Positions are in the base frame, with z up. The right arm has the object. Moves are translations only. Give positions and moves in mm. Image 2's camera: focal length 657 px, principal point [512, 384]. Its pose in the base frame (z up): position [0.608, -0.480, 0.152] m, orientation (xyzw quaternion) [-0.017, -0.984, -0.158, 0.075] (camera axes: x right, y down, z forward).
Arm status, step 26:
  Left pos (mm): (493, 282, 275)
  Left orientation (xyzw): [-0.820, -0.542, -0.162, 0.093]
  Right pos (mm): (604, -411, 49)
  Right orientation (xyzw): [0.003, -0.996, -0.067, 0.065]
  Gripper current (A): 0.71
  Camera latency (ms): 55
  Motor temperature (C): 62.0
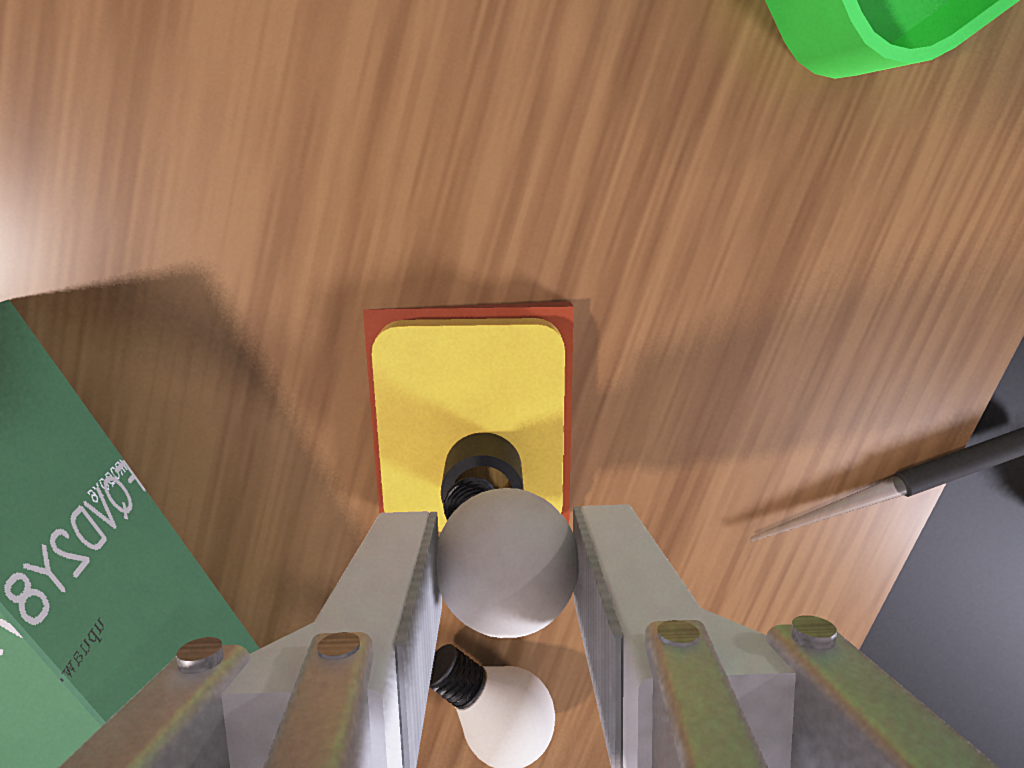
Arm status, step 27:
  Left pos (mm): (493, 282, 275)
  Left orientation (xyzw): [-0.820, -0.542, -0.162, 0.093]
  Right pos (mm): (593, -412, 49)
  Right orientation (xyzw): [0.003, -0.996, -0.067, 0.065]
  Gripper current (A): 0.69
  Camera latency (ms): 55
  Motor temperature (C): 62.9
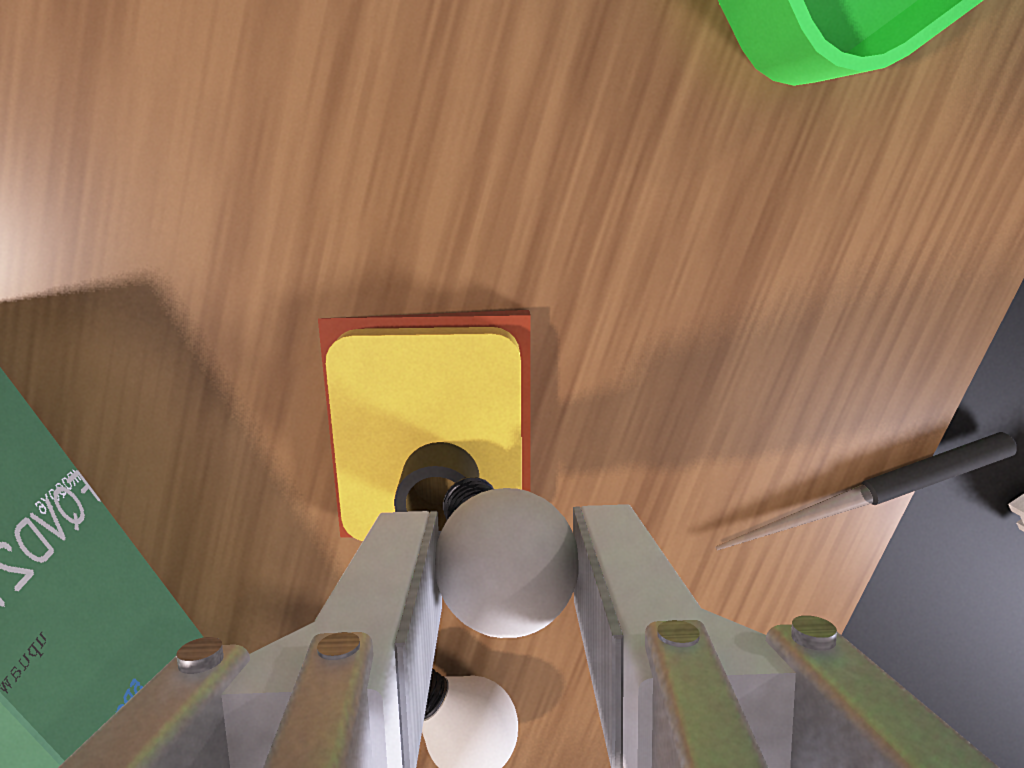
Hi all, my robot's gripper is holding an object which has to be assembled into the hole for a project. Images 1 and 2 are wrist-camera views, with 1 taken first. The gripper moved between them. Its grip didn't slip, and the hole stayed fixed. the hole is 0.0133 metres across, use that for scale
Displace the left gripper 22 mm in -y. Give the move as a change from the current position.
(0, -22, 0)
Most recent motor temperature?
62.9 C
